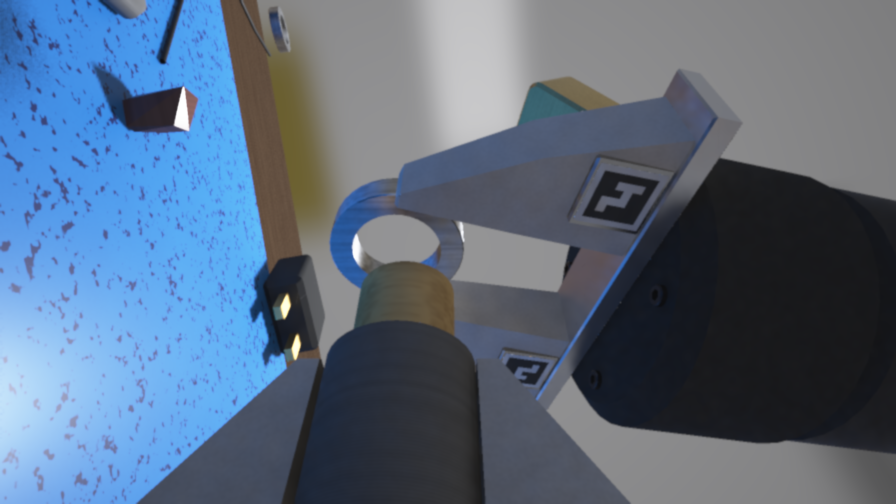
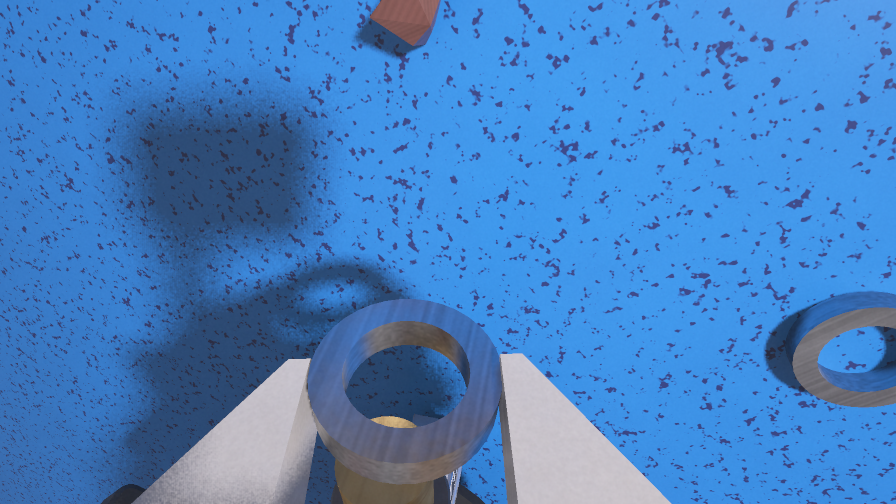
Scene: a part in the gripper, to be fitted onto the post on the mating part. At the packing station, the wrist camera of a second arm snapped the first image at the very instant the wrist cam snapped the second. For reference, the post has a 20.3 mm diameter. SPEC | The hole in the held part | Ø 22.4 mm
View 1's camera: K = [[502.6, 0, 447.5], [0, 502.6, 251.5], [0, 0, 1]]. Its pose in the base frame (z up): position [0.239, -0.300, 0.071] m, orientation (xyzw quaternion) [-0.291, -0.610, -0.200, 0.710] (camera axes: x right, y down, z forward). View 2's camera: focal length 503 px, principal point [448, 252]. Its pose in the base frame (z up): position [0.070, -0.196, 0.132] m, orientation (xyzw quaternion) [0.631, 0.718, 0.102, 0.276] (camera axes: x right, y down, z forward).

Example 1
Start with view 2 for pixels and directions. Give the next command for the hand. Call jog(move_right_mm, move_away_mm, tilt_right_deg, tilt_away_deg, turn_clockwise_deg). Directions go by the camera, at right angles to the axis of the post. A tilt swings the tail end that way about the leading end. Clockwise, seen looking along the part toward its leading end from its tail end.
jog(-6.1, -1.9, -3, 0, 0)

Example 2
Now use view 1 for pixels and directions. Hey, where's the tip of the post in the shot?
[407, 295]

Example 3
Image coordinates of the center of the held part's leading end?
[397, 251]

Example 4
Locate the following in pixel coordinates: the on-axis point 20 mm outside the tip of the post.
[412, 236]

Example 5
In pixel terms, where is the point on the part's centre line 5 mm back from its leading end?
[398, 239]

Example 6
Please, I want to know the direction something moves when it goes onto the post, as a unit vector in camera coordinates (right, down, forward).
[0.00, 0.66, -0.75]

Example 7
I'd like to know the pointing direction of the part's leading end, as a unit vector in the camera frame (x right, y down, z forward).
[0.01, 0.62, -0.78]

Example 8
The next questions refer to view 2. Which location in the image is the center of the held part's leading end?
[406, 393]

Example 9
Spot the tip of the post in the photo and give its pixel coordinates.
[384, 460]

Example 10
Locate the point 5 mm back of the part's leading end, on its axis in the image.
[406, 377]

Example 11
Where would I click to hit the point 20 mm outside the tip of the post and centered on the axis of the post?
[375, 408]

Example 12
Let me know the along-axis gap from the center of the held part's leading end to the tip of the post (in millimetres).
20 mm

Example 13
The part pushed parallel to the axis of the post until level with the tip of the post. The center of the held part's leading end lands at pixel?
[411, 446]

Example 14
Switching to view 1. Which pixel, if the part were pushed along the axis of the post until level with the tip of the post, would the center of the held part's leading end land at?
[390, 310]

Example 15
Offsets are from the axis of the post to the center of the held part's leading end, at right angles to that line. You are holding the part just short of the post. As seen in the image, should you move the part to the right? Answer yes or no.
Yes

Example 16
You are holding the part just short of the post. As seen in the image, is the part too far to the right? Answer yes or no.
No

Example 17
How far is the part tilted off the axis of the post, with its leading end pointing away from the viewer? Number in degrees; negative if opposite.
-2.7

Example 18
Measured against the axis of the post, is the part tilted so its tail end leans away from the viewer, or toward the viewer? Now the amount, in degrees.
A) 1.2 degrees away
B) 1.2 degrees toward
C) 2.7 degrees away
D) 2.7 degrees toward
C
